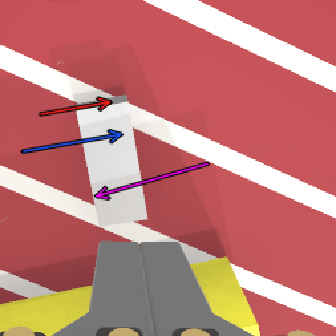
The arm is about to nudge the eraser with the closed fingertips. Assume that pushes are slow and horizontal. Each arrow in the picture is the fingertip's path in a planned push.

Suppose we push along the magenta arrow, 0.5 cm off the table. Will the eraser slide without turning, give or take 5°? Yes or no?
No
